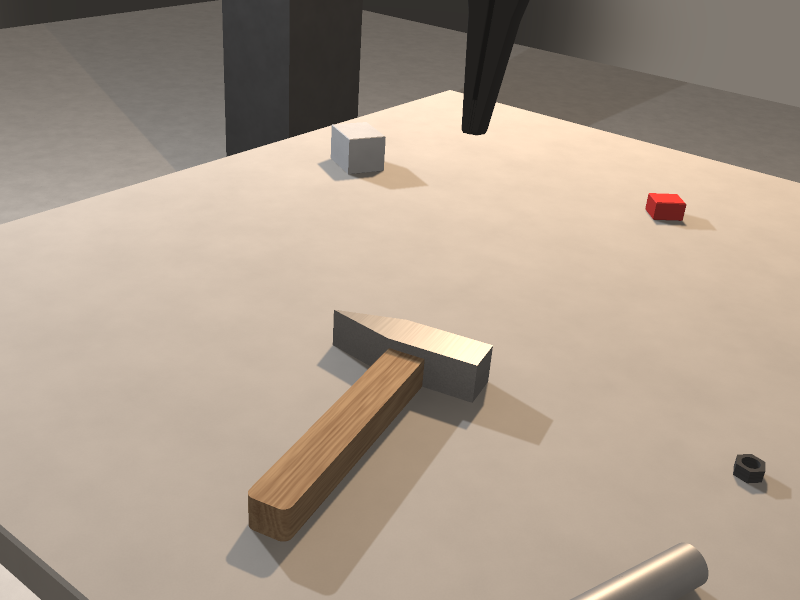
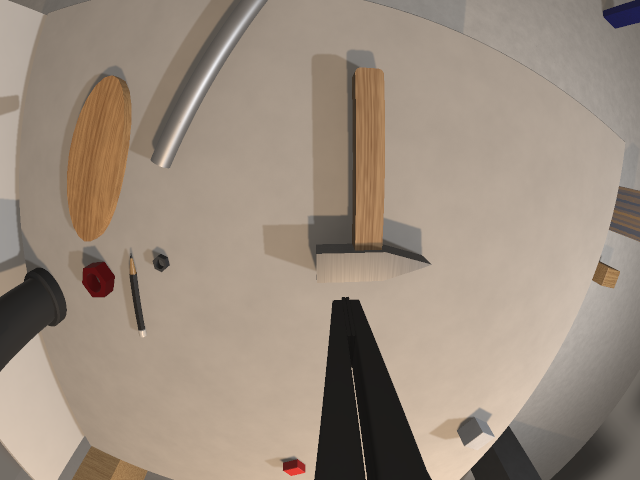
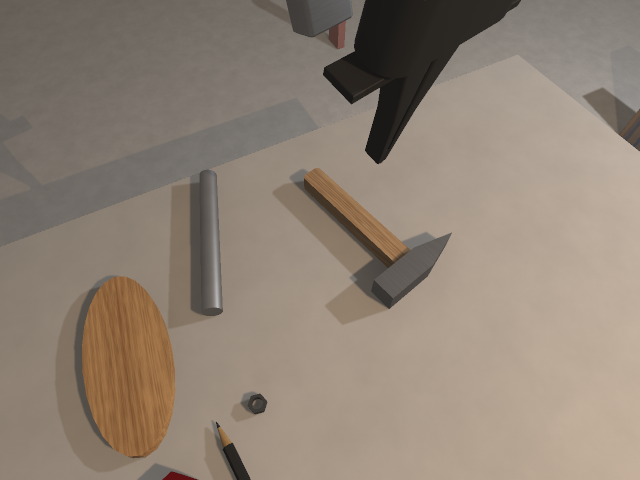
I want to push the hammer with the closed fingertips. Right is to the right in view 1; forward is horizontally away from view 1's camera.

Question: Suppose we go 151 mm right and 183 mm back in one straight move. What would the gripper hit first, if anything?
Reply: Nothing
